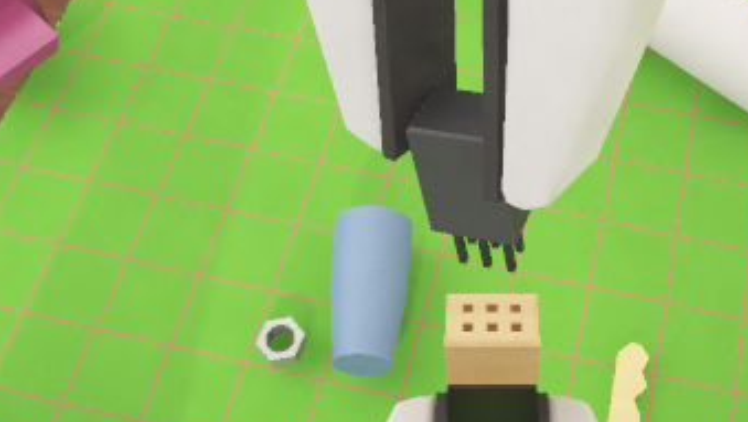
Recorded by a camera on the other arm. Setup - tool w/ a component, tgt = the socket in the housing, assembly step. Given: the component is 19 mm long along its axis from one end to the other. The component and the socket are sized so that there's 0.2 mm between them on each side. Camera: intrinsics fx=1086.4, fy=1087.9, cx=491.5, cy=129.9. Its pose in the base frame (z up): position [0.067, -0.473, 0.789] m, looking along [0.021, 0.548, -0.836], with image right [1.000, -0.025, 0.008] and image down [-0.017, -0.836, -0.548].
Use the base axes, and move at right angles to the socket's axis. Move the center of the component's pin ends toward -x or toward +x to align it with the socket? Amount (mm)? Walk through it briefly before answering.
Move to the right ≈ 0.0 mm, along [1.00, -0.03, 0.01]
Move further from the camera ≈ -0.1 mm, along [0.03, 0.96, -0.30]
x: 0.0 × 1.0 + -0.1 × 0.03 = 0.0 mm
Answer: 0.0 mm
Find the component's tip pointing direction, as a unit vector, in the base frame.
[0.13, -0.24, -0.96]
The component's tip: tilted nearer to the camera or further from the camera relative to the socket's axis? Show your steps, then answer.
Tip at (492, 255)
10 mm back along its center line: (477, 186)
If it were straight, that would be at (492, 180)
The difference has a component of 4.5 px nearer to the camera
At about 7.21 px/mm, that's 4.5 / 7.21 = 0.6 mm
Its rear end leans asin(0.6 / 10) = 3° that way, so its tip points further from the camera
Answer: Further
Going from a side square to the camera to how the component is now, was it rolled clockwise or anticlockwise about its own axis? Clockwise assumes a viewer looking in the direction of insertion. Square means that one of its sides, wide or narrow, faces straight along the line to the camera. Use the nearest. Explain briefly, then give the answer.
Across its tip, its midline runs from (464, 250) to (519, 260)
Square to the camera, that would run from (463, 261) to (520, 249)
So it's rolled about 28° clockwise
Answer: Clockwise
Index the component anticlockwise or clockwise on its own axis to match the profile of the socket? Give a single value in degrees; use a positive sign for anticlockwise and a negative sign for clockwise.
19
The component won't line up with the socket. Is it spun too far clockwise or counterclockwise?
It's spun 19° too far clockwise.
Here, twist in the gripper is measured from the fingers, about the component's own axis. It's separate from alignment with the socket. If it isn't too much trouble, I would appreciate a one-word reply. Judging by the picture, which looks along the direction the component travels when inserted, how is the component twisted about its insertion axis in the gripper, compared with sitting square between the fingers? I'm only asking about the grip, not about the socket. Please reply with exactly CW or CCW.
CCW
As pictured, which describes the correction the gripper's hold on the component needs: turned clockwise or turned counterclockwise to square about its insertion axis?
It needs to be turned clockwise.
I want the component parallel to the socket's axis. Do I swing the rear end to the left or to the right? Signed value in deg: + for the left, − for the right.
-8
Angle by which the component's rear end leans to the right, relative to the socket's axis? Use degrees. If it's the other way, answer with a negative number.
-8
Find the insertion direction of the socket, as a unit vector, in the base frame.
[0.00, -0.30, -0.96]
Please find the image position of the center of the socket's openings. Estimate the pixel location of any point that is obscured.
(492, 317)
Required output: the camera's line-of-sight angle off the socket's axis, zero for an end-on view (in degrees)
41
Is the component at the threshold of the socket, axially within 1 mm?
No
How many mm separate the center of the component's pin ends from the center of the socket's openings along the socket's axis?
9.2 mm
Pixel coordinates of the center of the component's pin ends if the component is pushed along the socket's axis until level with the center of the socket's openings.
(492, 316)
